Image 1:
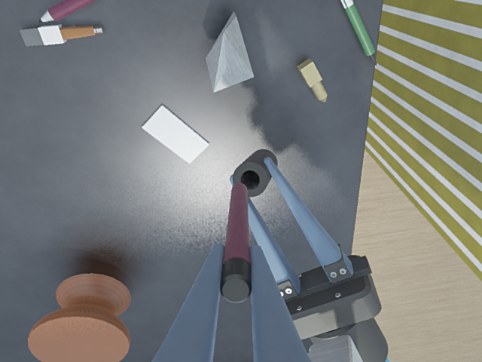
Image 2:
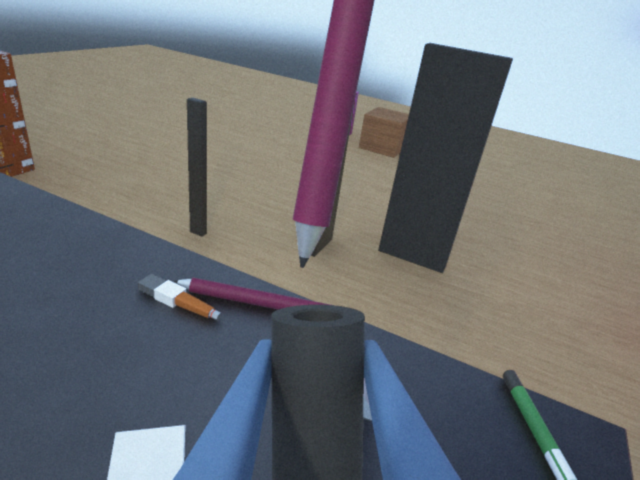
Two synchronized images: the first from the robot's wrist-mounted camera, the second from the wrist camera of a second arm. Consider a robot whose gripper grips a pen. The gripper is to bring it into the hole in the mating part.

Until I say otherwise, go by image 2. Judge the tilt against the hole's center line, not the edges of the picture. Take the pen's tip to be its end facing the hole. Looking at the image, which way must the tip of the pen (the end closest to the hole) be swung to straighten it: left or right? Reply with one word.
right
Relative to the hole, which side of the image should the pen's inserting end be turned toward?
Right
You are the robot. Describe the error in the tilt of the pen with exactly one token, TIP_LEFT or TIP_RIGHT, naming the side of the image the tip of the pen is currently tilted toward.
TIP_LEFT
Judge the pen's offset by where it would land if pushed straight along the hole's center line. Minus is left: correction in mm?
5 mm
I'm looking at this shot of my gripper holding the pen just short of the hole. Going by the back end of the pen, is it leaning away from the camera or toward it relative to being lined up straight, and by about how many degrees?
Toward the camera, 6°
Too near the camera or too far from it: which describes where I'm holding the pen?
Too far from it.
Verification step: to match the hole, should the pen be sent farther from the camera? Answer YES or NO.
NO
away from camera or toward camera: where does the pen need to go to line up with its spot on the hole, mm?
toward camera, 2 mm
